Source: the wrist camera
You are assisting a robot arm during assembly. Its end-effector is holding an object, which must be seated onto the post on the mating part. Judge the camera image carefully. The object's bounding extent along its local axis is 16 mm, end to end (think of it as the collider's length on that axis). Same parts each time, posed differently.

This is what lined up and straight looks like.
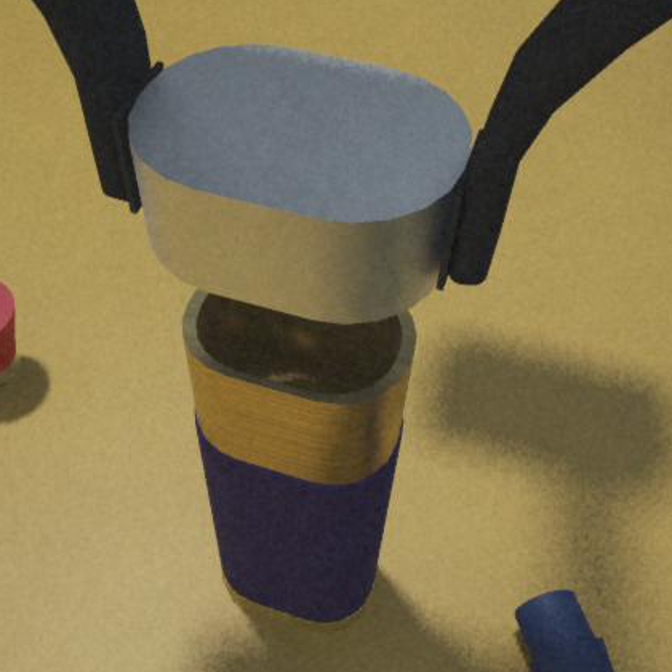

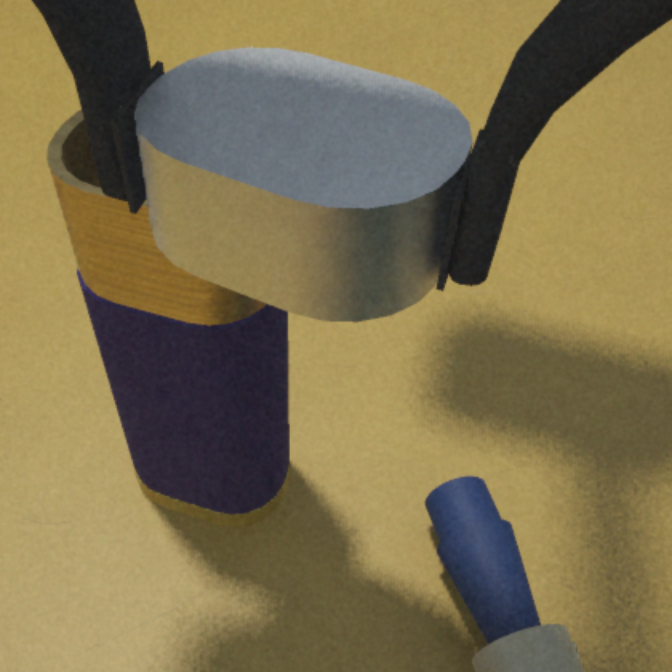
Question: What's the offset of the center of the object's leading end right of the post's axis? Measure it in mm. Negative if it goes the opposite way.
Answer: 17.9
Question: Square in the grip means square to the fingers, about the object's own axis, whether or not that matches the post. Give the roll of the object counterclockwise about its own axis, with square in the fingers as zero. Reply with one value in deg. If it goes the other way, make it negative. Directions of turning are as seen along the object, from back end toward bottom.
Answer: -9
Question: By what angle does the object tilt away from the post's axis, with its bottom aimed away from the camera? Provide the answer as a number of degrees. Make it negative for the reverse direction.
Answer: -4
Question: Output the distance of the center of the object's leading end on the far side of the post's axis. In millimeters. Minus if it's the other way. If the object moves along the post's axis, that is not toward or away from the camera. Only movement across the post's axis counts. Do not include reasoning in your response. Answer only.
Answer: -23.6
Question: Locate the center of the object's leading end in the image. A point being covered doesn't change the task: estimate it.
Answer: (299, 232)

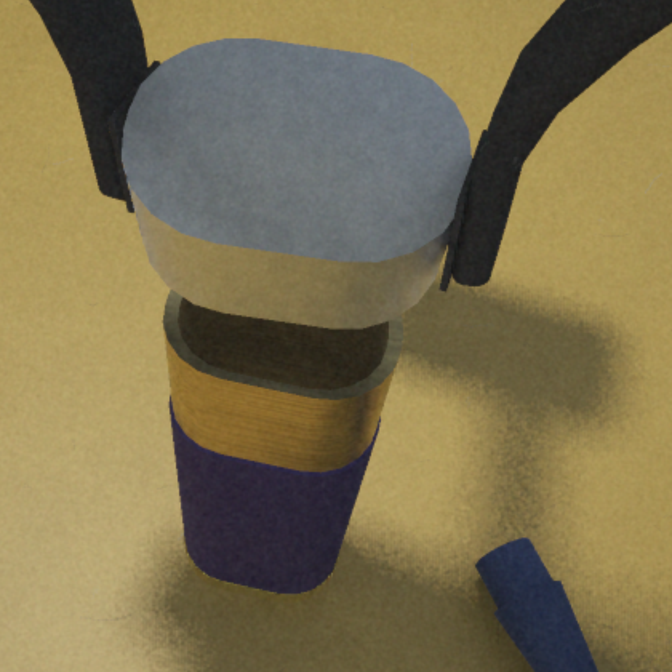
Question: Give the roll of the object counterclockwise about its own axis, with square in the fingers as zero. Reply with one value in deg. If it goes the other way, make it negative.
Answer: 11
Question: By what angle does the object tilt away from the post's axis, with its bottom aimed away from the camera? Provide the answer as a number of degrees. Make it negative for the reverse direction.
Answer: 10
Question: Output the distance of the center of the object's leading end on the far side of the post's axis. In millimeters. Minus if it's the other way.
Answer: 2.9
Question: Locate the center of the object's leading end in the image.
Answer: (293, 225)

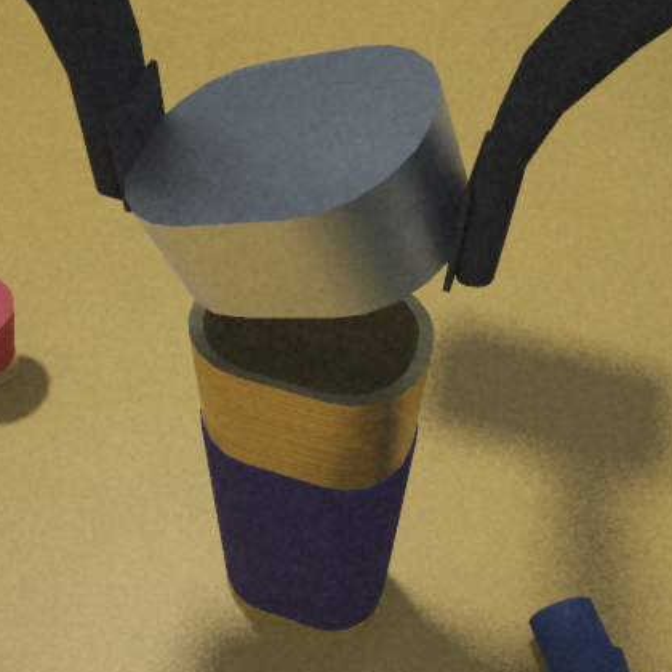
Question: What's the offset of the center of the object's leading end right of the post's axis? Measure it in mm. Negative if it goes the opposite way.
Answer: 1.0
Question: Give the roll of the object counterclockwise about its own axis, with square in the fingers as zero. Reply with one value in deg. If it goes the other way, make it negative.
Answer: 1
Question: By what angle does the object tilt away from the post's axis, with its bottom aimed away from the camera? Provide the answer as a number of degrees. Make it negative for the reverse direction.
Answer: -1
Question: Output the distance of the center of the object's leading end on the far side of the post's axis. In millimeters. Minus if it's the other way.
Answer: 2.9
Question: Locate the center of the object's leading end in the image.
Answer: (320, 233)

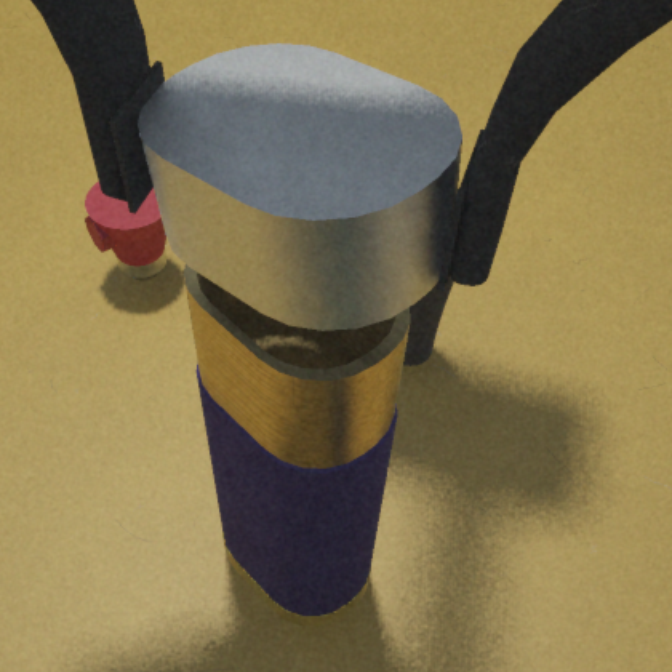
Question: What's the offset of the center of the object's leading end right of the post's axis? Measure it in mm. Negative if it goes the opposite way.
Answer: 1.3
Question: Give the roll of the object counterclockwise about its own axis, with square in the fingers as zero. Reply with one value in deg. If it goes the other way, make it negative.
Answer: -25
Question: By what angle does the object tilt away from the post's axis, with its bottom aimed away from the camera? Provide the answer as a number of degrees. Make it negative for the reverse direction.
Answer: -4
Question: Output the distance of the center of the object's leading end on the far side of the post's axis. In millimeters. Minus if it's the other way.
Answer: -1.7
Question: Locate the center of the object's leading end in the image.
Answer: (304, 232)

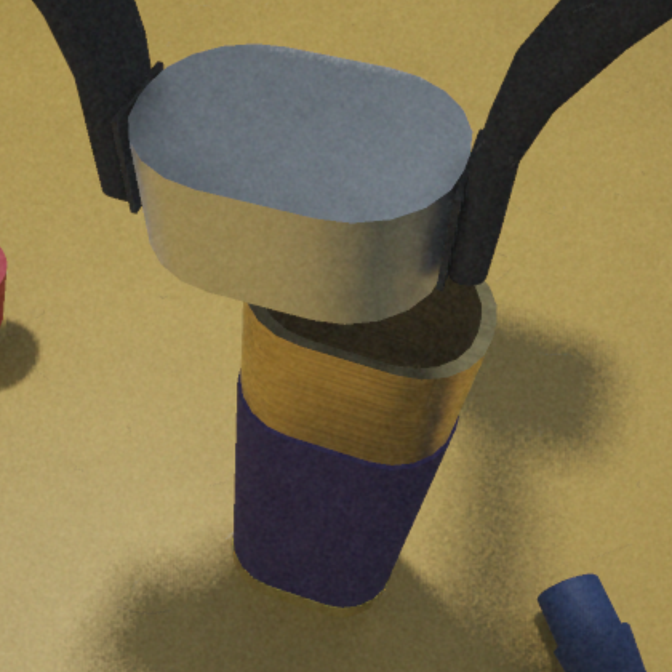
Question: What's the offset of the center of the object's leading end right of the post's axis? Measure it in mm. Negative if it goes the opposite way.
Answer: -11.1
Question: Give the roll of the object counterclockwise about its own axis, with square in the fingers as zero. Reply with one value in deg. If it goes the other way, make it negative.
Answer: 0
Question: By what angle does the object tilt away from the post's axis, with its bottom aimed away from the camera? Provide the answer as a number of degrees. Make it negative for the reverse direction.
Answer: -1
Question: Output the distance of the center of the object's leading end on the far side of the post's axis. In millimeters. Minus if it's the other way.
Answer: 1.1
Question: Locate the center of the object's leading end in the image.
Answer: (298, 230)
